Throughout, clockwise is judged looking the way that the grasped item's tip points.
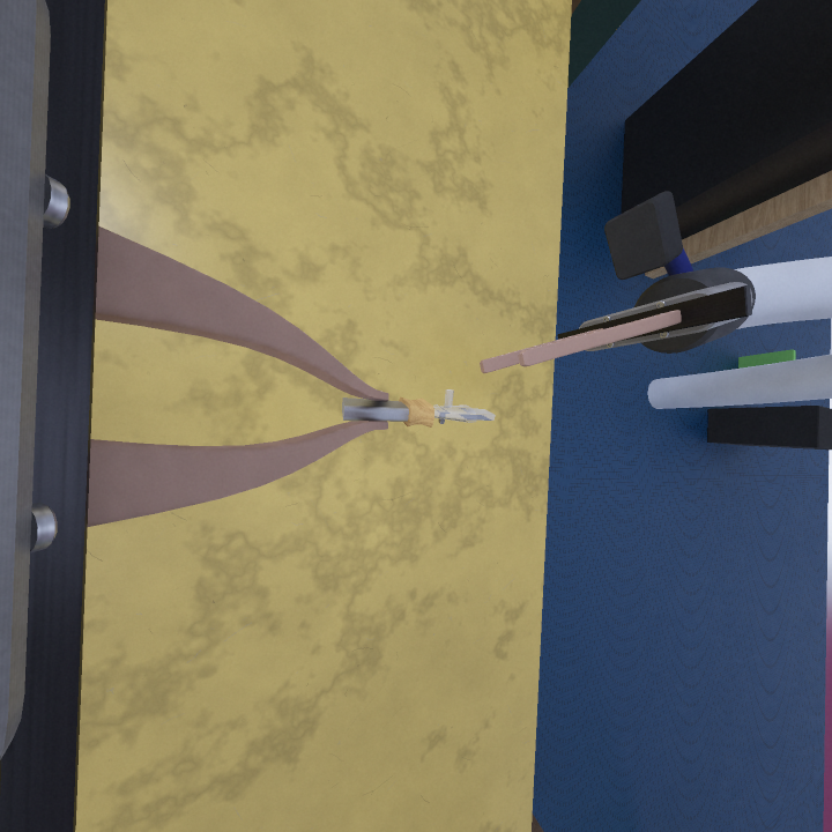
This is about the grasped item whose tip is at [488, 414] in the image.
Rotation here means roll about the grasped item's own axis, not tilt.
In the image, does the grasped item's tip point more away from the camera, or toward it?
away
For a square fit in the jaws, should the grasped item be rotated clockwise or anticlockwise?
anticlockwise
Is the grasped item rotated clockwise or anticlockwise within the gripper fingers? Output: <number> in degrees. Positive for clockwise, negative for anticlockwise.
15
